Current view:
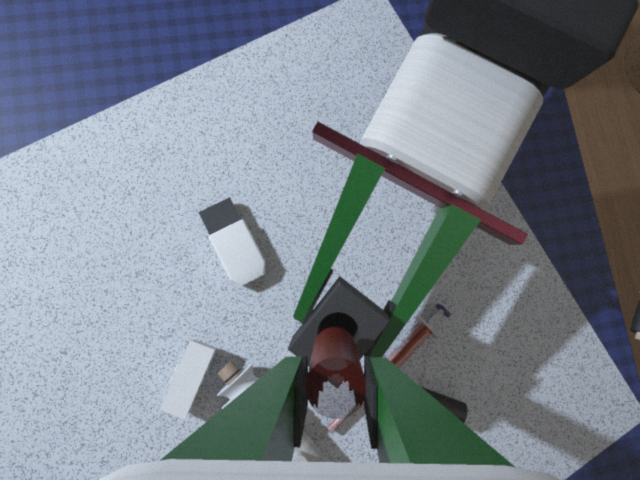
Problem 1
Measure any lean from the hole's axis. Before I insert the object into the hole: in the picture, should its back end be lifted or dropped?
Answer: Dropped
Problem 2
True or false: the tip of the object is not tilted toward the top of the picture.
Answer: True
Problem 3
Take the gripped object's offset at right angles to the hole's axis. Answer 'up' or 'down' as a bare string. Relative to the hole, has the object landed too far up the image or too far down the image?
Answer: down
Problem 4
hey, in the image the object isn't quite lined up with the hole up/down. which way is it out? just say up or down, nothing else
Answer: down
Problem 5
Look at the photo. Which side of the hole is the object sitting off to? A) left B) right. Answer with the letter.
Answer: A
